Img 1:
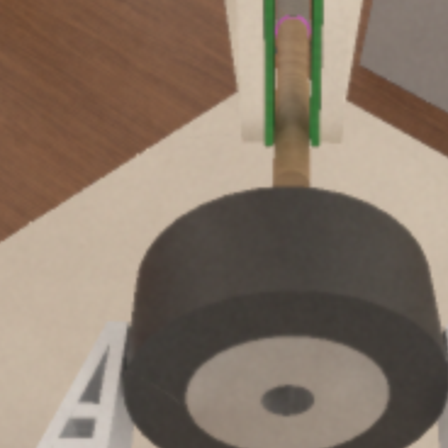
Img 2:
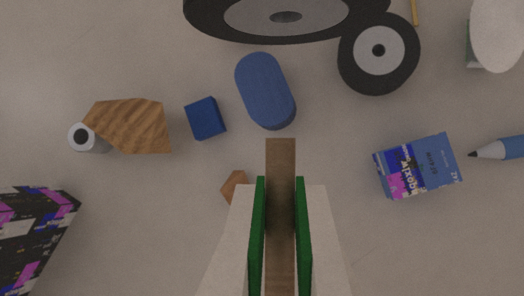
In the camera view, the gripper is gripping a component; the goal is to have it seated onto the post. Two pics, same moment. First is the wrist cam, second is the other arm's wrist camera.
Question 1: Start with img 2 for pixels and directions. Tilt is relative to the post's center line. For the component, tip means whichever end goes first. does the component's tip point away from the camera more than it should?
no
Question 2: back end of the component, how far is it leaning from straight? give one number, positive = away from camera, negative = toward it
+3°
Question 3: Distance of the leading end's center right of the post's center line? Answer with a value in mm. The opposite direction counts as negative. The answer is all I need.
1.1
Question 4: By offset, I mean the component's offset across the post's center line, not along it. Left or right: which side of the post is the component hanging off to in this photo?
right
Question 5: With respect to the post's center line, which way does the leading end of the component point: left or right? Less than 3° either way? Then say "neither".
neither
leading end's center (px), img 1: (284, 296)
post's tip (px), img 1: (291, 186)
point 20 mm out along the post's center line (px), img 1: (290, 254)
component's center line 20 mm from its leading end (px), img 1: (287, 391)
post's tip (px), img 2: (280, 137)
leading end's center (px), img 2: (285, 17)
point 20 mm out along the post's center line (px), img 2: (281, 57)
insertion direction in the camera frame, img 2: [-0.01, 1.00, 0.02]
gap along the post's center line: 30.2 mm
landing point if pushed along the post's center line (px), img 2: (285, 137)
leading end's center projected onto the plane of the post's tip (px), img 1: (285, 189)
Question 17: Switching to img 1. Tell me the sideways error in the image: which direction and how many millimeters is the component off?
Left, 1.1 mm
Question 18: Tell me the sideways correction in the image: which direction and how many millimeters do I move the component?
Right, 1.1 mm
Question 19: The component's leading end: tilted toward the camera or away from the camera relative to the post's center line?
toward
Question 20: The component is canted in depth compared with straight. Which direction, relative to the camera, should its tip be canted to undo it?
Away from the camera
